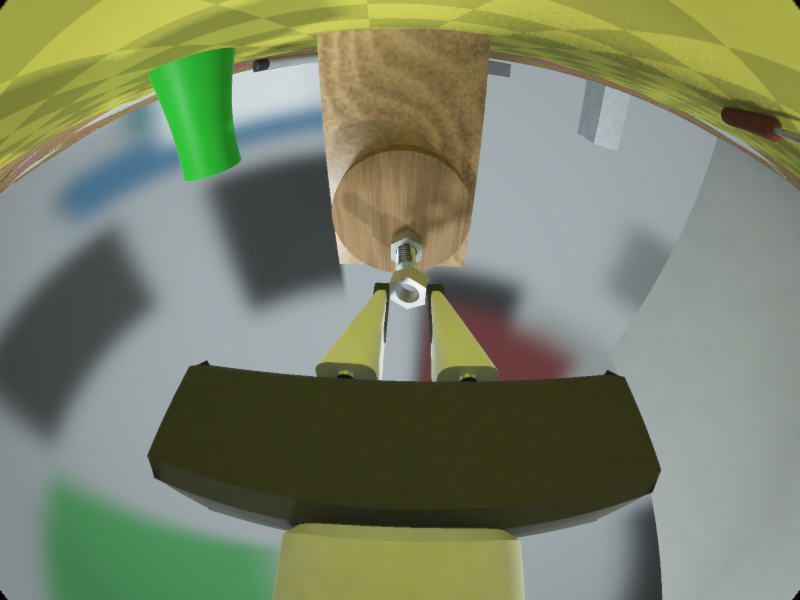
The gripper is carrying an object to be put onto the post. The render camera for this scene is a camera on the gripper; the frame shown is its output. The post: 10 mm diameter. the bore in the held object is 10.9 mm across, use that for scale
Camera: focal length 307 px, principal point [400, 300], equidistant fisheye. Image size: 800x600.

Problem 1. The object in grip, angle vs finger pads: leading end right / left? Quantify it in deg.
right, 12°
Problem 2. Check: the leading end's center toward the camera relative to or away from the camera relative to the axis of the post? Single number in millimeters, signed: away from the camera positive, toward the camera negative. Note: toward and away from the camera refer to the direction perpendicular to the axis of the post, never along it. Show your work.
Leading end at [411, 281], post at [405, 269]
Gap along the axis ≈ 9.4 mm
Pushed straight on, it lands at [411, 269]
Its miss has a component of 0.7 px toward the camera
Scale that way ≈ 1.65 px/mm
Offset = 0.7 / 1.65 = 0.4 mm
Answer: -0.4
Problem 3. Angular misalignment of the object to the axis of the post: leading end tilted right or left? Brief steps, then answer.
Leading end at [411, 281]
10 mm back along its center line: [406, 295]
If it were straight, that would be at [411, 296]
The difference has a component of 4.7 px left
At about 2.32 px/mm, that's 4.7 / 2.32 = 2.0 mm
Its rear end leans asin(2.0 / 10) = 12° that way, so its leading end points right
Answer: right
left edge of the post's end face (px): [395, 269]
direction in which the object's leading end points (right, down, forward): [0.24, -0.66, 0.72]
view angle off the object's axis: 40°
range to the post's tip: 14.8 cm
